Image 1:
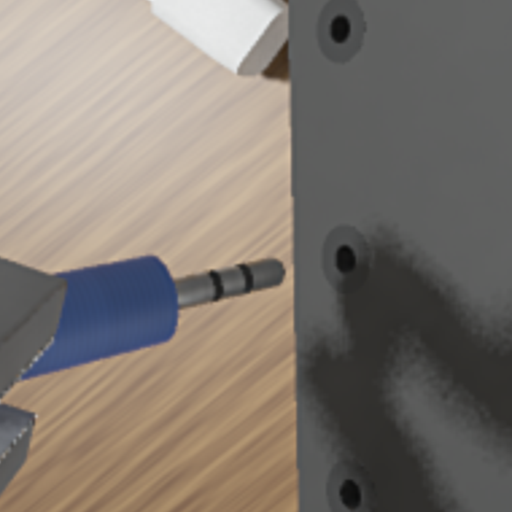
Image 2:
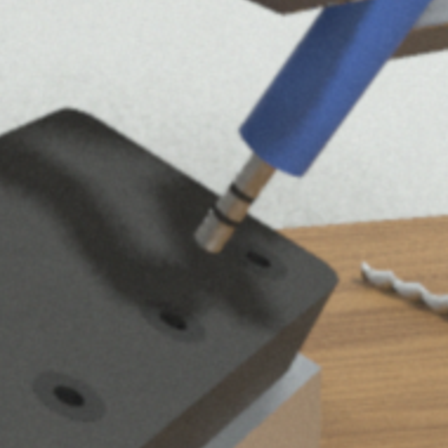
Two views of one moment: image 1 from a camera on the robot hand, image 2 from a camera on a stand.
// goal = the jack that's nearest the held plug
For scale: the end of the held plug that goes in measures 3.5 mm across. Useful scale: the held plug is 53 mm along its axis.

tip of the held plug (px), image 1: [279, 270]
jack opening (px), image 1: [345, 259]
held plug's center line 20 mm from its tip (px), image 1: [95, 313]
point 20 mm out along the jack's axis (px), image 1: [199, 279]
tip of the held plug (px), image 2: [204, 246]
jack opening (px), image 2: [173, 321]
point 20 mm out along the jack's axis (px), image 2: [244, 181]
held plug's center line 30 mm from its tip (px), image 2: [354, 36]
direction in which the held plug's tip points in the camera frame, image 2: [-0.53, 0.70, 0.49]
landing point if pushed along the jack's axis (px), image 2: [168, 317]
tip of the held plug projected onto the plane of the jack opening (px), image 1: [350, 260]

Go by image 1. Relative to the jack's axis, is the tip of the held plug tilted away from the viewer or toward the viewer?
toward

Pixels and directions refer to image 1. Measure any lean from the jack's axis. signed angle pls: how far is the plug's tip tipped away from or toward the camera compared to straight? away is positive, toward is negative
-8°

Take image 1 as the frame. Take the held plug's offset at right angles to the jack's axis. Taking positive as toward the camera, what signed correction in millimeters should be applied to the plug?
-0.8 mm

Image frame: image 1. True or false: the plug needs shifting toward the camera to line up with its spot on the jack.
False

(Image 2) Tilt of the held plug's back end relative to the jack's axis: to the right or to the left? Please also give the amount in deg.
right, 8°

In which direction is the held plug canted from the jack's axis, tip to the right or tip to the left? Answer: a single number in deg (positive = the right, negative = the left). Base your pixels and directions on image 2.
-8
